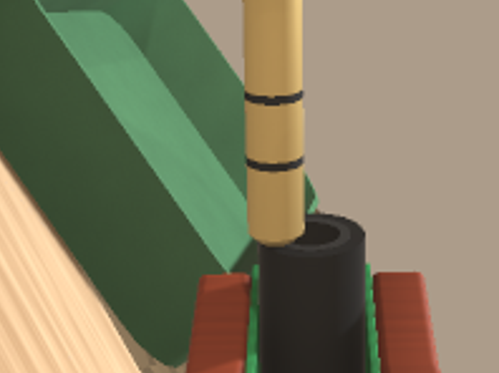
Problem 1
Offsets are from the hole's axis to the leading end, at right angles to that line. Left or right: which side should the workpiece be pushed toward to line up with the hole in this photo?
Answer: right
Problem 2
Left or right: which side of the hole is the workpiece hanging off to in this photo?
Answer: left
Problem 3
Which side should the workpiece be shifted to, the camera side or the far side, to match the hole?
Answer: The far side, 1.2 mm.
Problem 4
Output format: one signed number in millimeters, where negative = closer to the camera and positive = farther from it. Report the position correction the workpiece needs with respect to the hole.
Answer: 1.2
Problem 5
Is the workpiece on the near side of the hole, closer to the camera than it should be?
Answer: Yes
